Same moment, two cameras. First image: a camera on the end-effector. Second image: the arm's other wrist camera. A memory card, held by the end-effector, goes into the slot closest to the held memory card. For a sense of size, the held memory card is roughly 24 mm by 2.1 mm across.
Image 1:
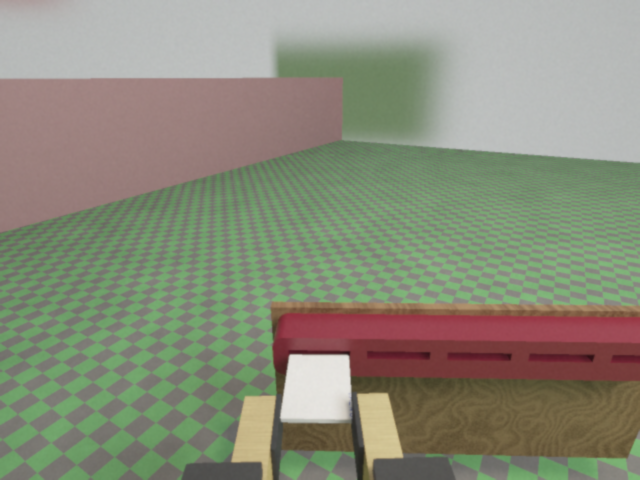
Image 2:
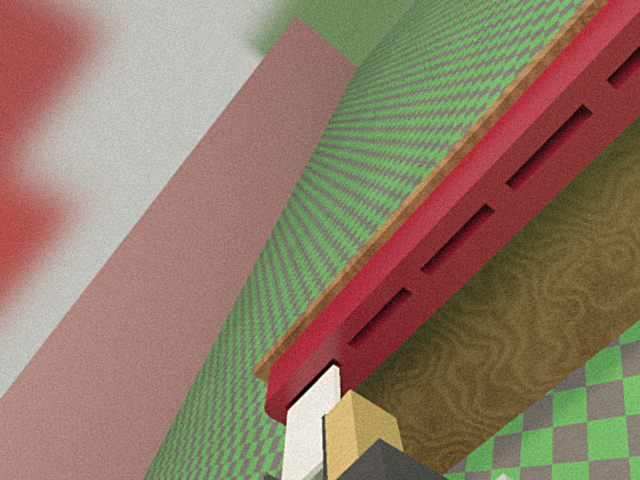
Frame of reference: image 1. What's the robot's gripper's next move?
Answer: It's lined up and straight, so guide it straight in.
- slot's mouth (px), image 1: [319, 354]
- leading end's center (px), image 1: [319, 357]
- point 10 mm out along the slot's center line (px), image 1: [318, 371]
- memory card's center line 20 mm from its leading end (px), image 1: [317, 393]
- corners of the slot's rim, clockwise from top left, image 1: [287, 349], [350, 350], [350, 358], [288, 357]
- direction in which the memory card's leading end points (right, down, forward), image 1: [0.03, -0.39, 0.92]
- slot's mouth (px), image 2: [312, 386]
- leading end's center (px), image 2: [312, 390]
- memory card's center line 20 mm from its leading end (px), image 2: [311, 439]
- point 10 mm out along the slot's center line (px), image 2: [312, 409]
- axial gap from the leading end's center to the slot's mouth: 2 mm
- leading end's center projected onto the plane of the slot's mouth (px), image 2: [313, 386]
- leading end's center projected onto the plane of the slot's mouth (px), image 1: [319, 354]
